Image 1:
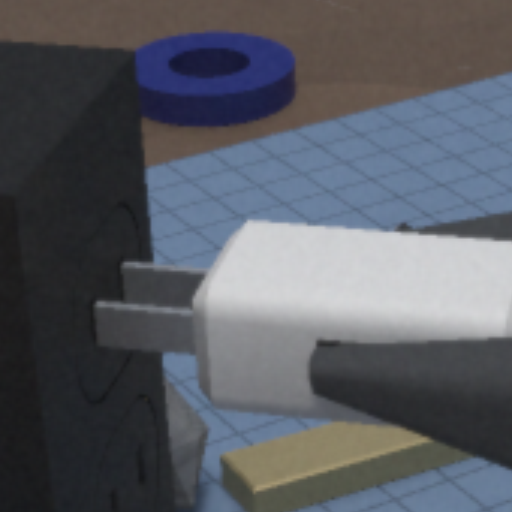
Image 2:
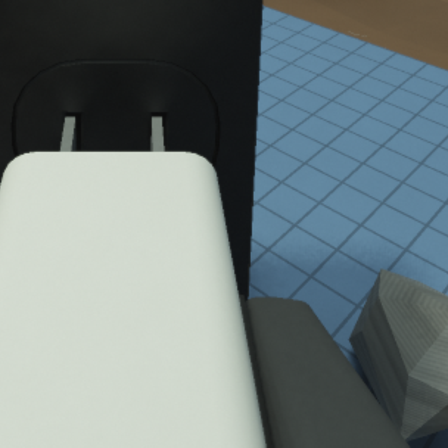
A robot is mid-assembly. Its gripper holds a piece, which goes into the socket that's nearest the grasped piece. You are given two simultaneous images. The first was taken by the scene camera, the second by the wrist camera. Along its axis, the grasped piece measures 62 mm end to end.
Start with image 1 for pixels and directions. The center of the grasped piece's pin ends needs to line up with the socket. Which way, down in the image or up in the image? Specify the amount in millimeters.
Down, 0.1 mm

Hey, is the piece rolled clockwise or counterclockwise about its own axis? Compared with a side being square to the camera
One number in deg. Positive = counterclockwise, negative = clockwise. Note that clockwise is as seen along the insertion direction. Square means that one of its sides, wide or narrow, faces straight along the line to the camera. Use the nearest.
28

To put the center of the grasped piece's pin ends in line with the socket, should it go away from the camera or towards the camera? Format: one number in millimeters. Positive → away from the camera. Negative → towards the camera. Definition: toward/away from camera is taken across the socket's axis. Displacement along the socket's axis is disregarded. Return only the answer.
0.4

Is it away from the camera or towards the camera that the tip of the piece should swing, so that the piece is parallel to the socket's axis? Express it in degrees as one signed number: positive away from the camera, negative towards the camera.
0

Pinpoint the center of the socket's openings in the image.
(109, 303)

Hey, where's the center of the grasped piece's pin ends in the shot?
(109, 303)

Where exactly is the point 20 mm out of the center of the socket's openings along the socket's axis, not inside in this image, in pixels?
(243, 315)

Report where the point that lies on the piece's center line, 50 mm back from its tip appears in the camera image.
(451, 333)

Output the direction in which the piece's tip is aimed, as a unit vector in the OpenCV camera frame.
[-0.98, -0.11, 0.17]

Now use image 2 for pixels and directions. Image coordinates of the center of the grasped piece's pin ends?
(113, 134)

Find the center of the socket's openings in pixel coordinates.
(115, 135)

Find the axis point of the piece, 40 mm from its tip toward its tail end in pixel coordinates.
(104, 382)

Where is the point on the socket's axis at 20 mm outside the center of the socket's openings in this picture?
(112, 231)

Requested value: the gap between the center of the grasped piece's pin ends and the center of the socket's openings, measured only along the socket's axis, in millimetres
0.2 mm

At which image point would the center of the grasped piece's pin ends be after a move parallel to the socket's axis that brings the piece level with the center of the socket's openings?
(113, 133)

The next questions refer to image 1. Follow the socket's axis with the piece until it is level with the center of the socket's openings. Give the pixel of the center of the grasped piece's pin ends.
(108, 302)

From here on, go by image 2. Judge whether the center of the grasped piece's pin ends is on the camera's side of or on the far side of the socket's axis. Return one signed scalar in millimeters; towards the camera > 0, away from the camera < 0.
0.2

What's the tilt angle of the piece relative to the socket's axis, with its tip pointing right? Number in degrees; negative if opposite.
0
